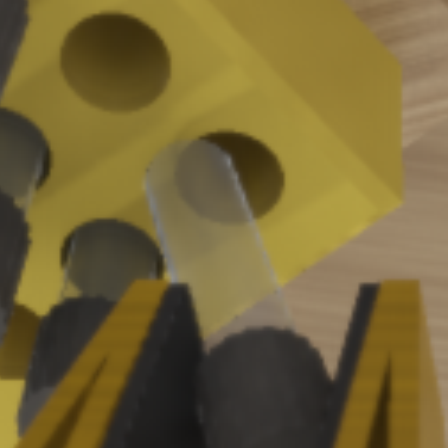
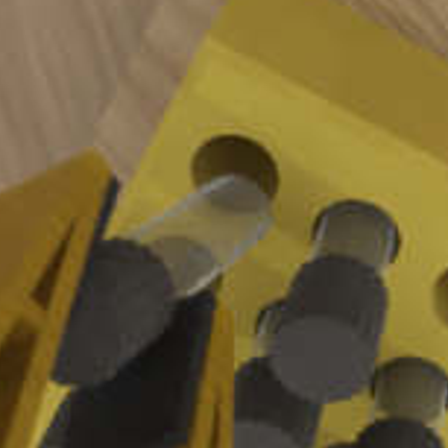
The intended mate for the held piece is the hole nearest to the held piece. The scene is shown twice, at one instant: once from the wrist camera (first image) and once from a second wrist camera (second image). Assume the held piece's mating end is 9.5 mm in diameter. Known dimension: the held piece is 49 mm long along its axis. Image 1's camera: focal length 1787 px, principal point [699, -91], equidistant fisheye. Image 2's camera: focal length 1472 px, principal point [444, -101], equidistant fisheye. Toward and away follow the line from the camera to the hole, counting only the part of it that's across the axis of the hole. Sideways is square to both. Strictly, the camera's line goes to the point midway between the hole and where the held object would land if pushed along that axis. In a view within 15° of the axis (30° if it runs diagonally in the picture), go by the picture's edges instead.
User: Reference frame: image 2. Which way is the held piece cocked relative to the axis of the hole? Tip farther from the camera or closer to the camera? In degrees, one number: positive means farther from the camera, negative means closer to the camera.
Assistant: 10

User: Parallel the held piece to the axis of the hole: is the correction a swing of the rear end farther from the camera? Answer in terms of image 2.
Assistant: Yes

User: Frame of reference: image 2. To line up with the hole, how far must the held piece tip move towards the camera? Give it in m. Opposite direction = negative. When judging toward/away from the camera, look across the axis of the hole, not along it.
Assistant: 0.0037

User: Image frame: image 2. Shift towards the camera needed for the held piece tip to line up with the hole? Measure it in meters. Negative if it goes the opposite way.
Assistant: 0.0037

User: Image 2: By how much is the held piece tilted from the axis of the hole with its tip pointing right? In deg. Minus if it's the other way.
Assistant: 12

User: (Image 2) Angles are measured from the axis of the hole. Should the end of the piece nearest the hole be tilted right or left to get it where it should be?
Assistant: left

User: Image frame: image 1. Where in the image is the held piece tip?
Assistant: [188, 175]

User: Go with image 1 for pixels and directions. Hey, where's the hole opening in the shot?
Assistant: [229, 178]

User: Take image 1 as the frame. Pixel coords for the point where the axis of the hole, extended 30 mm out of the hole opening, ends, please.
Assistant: [204, 363]

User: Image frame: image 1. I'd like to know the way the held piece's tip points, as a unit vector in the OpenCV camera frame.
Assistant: [-0.41, -0.38, 0.83]

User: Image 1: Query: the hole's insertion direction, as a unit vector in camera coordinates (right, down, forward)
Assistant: [-0.14, -0.42, 0.90]

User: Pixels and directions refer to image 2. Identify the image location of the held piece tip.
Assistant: [238, 209]

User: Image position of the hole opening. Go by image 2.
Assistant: [234, 174]

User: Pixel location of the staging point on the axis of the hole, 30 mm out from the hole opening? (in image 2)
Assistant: [175, 302]

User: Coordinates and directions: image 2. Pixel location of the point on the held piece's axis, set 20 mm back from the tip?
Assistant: [178, 252]

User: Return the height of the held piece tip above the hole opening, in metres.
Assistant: 0.0013

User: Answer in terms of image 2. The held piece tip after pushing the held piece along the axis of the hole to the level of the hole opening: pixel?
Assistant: [240, 204]

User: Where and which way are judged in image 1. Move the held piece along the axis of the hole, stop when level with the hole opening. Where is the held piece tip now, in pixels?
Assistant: [189, 168]
